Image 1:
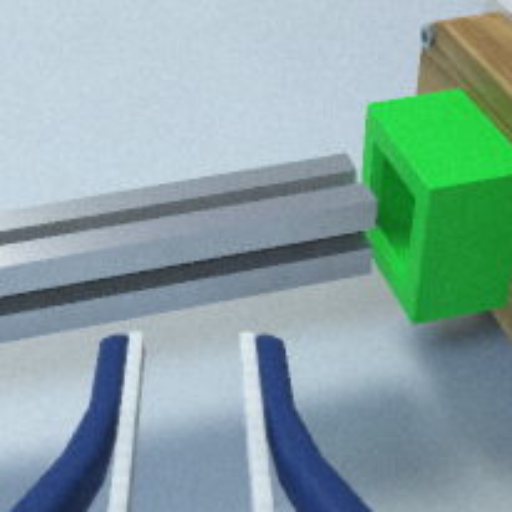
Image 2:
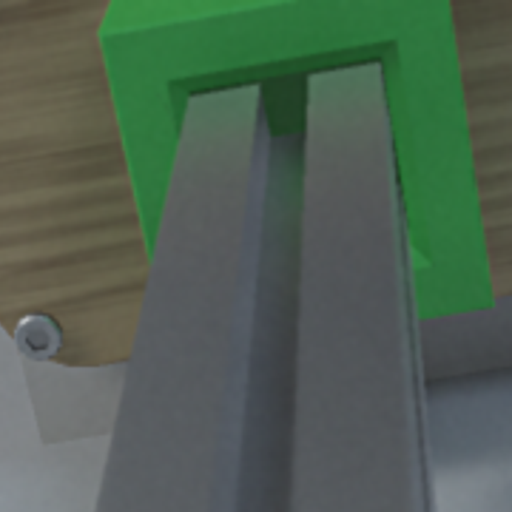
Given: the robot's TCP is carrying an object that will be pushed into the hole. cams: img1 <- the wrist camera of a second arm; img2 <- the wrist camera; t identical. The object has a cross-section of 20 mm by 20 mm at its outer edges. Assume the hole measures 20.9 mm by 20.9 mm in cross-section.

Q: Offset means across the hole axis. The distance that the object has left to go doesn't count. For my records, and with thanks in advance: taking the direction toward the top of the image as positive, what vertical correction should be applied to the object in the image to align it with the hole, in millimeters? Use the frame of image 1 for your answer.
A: -1 mm
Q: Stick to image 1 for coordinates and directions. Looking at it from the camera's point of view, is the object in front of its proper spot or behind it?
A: front
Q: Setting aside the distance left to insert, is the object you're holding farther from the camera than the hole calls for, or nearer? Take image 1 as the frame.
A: Nearer
